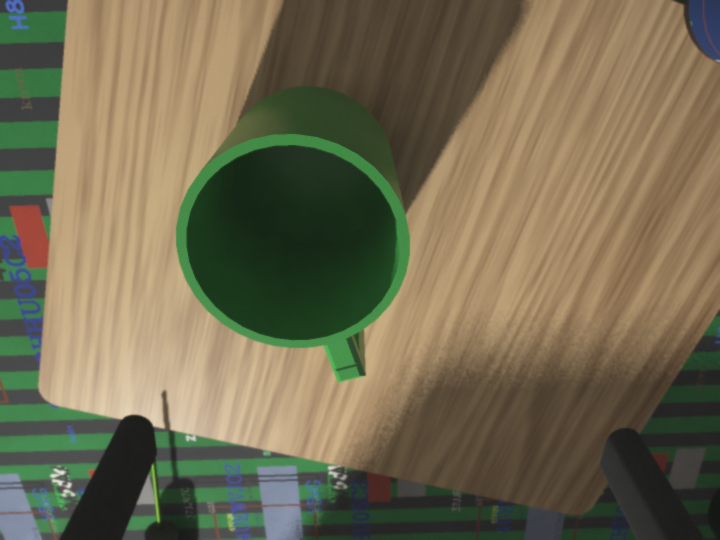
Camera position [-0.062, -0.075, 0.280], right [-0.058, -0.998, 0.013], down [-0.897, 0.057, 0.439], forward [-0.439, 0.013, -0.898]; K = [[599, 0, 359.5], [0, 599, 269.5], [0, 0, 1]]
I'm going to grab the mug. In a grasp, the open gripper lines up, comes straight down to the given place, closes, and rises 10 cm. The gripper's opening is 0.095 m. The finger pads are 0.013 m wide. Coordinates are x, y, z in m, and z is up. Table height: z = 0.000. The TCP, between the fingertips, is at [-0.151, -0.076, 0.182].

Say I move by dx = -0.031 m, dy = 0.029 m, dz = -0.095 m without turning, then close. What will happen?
It slips out as the fingers close.

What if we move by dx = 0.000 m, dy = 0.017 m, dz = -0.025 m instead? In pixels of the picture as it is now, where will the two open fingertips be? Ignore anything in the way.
[117, 372] and [498, 383]

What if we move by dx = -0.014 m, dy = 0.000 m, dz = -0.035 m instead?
[204, 389] and [548, 399]

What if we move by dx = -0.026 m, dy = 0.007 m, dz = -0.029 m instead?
[180, 438] and [524, 446]

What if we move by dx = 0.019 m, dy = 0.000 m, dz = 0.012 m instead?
[113, 402] and [640, 417]
